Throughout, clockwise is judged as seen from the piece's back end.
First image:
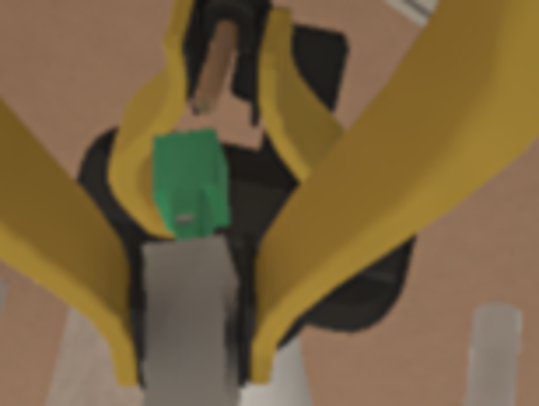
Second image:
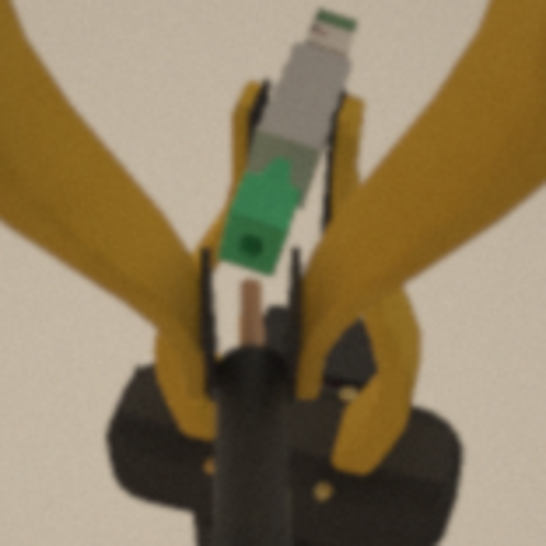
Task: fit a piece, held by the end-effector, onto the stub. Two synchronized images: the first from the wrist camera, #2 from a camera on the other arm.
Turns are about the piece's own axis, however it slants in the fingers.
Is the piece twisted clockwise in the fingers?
No

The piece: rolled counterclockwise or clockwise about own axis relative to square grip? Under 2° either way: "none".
Counterclockwise
